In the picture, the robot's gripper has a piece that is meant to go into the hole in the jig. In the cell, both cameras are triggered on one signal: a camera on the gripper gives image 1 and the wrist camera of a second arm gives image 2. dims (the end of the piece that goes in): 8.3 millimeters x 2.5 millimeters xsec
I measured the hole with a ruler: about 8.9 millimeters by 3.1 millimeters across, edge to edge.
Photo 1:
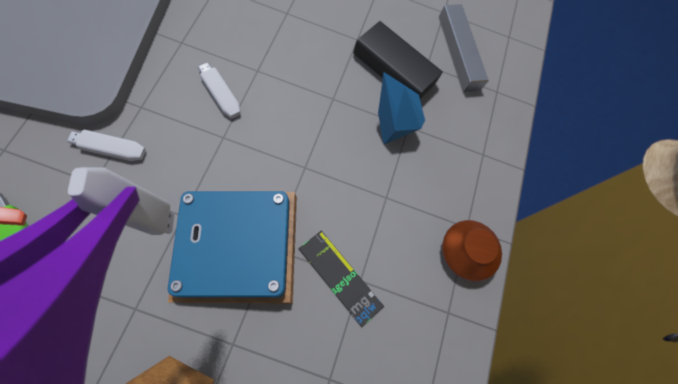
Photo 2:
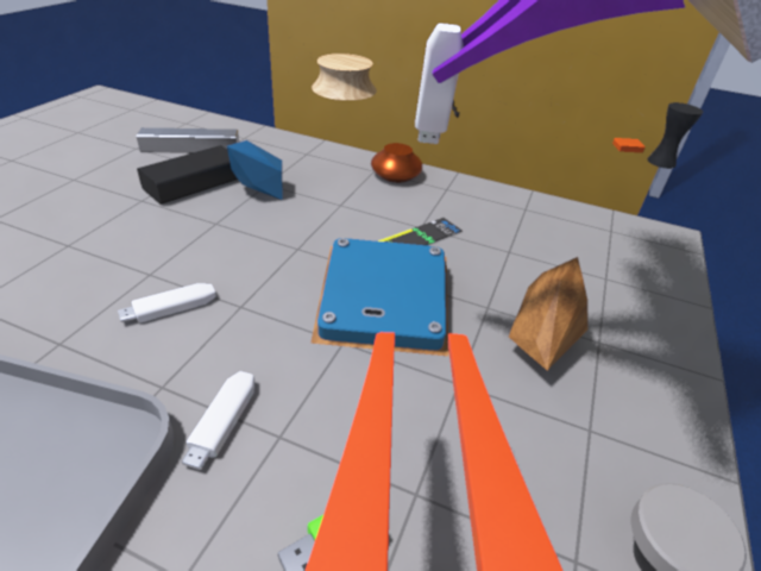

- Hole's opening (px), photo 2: x=373, y=312
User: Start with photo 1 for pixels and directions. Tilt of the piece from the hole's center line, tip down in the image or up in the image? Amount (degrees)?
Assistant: 1 degree up
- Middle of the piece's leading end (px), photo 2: x=428, y=141
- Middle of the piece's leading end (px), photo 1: x=170, y=223
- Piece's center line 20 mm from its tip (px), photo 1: x=137, y=208
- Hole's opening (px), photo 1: x=195, y=233
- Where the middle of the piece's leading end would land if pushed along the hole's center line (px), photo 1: x=230, y=261
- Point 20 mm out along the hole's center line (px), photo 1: x=182, y=224
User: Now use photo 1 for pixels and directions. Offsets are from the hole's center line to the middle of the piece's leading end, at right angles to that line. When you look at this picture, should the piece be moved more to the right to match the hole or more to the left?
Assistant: left
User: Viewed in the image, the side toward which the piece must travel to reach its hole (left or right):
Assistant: Left
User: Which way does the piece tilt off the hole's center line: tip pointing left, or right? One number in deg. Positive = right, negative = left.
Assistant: 7
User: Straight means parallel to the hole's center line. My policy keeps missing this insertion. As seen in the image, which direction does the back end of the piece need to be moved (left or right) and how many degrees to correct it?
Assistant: Right, 7 degrees
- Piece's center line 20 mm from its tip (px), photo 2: x=436, y=96
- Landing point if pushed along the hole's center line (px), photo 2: x=408, y=283
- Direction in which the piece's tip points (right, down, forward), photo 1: [0.12, 0.31, 0.94]
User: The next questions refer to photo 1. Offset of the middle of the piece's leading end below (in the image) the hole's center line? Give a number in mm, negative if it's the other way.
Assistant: 16.1
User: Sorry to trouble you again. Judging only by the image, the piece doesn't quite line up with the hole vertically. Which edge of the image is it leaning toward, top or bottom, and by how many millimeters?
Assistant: Bottom, 16.1 mm
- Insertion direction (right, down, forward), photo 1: [0.00, 0.34, 0.94]
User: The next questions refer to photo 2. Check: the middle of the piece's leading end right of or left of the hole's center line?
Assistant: Right
